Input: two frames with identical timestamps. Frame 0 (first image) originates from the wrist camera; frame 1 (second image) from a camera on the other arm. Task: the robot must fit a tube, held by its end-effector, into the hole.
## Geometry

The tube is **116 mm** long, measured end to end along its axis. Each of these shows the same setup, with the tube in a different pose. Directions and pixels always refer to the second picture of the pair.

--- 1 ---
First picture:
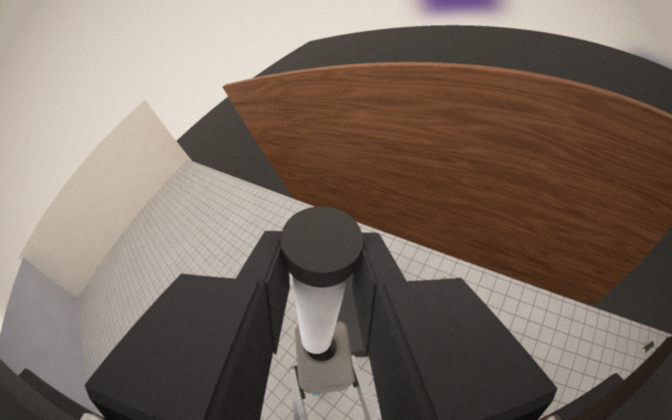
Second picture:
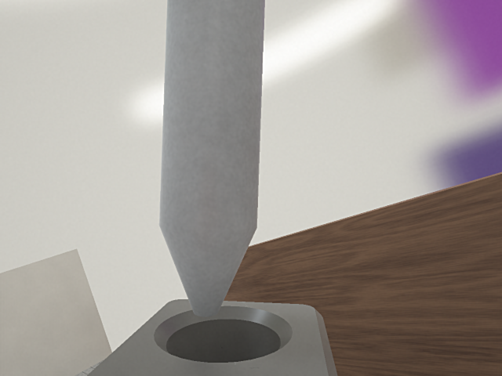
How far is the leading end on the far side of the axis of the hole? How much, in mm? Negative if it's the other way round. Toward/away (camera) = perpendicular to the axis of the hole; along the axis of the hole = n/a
1.0

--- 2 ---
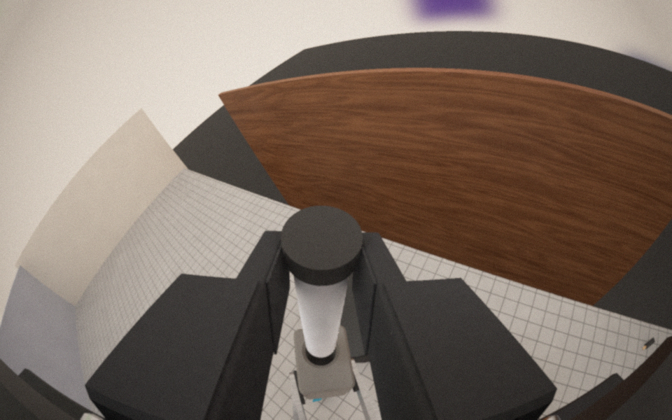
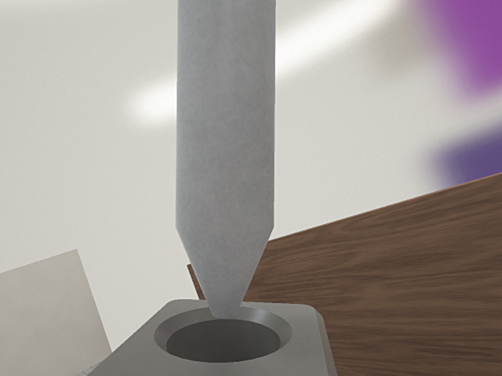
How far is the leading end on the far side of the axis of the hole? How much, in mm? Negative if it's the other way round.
0.0
